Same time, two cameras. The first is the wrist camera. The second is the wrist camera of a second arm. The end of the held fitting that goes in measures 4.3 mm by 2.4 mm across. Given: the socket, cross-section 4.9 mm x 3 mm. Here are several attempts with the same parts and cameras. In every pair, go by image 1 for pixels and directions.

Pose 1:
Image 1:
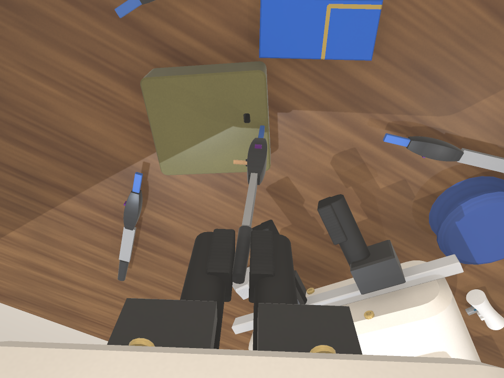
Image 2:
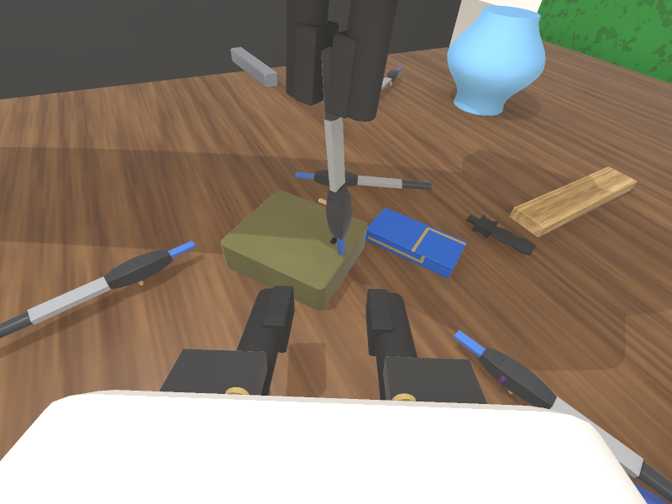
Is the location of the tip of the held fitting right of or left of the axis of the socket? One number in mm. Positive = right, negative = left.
8.3
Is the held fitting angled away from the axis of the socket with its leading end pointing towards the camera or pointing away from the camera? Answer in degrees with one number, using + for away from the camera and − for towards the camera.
-7
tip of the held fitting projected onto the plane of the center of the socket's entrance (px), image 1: [262, 128]

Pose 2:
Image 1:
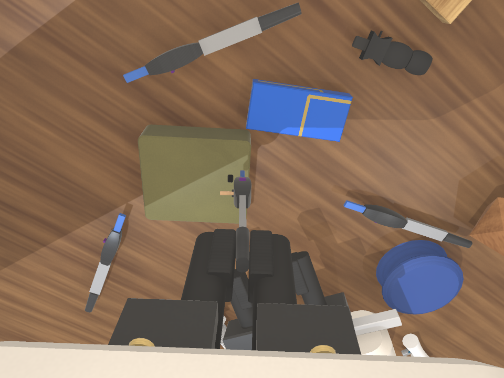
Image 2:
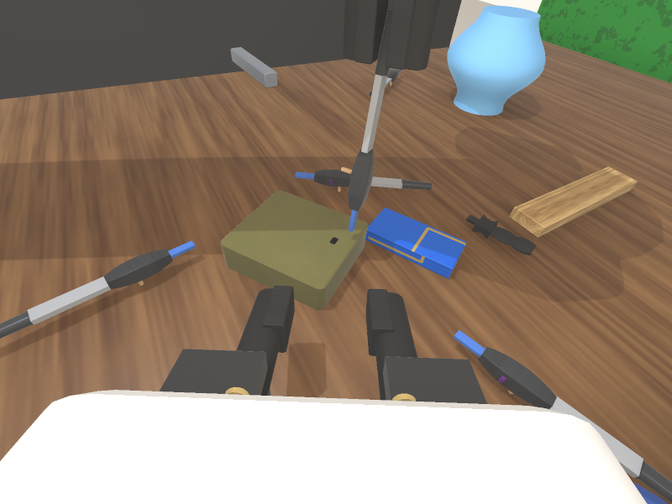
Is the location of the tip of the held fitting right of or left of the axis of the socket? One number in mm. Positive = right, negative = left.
6.5
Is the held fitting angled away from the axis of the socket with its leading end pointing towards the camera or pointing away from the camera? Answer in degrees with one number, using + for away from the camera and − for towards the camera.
10
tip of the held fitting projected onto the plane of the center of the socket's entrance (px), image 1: [242, 169]

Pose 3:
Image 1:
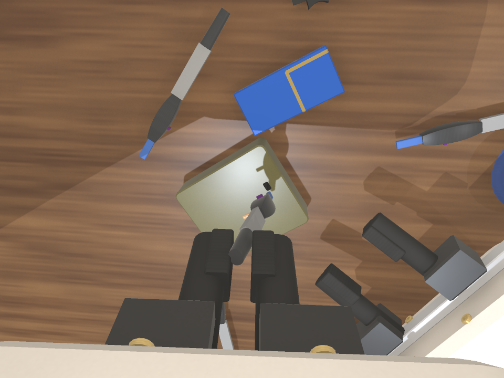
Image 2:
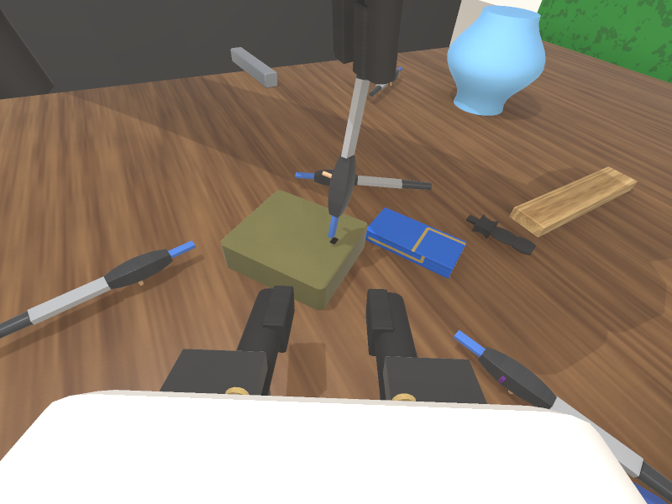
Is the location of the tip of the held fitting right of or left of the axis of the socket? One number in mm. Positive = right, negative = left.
2.0
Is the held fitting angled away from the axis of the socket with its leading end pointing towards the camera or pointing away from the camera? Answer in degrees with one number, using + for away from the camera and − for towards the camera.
10
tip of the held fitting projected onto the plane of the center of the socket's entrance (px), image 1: [270, 191]
